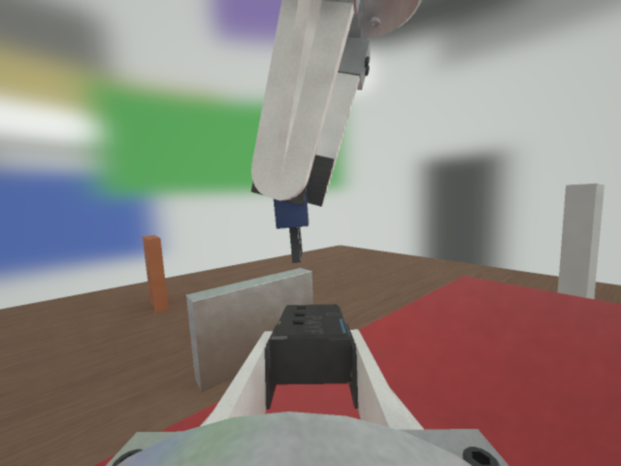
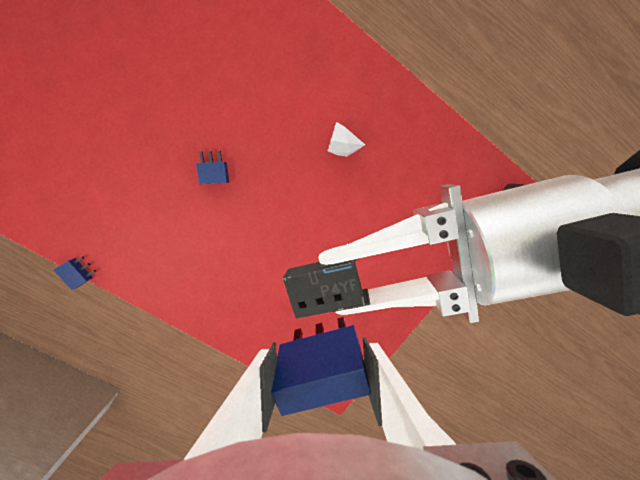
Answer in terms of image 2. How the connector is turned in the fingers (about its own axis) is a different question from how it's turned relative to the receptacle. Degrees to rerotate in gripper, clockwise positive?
+13°
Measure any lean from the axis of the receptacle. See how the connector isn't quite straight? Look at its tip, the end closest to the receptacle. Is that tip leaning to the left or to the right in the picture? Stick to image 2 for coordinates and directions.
Left
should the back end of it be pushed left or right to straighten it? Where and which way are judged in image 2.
left
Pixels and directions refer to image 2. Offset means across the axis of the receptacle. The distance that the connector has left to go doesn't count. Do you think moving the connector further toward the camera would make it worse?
Yes
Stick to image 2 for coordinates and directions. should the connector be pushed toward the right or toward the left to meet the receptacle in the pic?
toward the left
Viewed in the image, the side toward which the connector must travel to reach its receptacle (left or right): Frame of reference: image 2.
Left
